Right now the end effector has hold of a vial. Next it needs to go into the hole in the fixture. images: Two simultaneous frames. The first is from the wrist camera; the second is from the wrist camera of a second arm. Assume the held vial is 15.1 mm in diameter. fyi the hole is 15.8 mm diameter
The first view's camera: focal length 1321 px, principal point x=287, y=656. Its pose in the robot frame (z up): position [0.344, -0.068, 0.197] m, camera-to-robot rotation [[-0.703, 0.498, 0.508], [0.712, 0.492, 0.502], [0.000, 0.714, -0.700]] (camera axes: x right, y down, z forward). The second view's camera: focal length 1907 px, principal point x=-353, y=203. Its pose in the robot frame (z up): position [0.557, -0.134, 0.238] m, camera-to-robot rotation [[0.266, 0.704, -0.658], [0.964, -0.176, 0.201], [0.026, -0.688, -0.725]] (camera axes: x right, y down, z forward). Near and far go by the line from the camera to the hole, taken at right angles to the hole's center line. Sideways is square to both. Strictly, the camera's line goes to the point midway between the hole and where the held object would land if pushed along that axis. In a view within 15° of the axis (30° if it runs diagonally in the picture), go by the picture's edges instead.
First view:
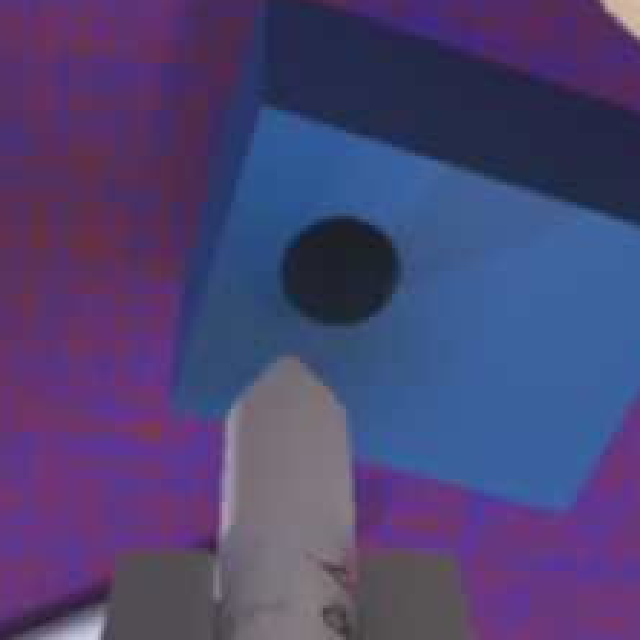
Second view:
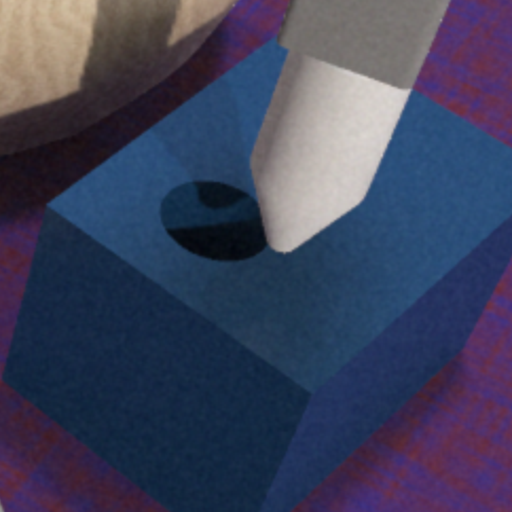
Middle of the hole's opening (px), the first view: x=340, y=273
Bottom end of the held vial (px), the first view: x=287, y=368
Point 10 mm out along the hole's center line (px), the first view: x=342, y=313
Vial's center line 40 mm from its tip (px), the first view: x=287, y=571
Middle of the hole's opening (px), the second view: x=215, y=220
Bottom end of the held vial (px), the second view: x=281, y=242
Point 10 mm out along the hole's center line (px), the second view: x=233, y=171
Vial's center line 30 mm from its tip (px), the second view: x=345, y=80
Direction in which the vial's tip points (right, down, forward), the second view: [-0.03, 0.69, 0.73]
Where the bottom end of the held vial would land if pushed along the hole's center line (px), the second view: x=266, y=277
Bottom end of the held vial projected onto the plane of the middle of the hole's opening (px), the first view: x=287, y=337
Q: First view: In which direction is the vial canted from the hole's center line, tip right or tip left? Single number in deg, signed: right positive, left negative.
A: 0
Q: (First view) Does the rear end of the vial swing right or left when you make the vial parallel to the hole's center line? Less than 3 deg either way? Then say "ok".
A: ok
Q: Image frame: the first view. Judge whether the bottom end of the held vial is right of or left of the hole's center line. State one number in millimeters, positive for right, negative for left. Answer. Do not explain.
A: -7.2
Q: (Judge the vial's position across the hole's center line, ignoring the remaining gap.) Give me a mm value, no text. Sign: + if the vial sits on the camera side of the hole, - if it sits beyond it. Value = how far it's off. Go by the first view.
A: -9.4
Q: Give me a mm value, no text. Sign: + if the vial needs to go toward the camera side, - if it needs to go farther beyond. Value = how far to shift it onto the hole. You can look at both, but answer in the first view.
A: 9.4
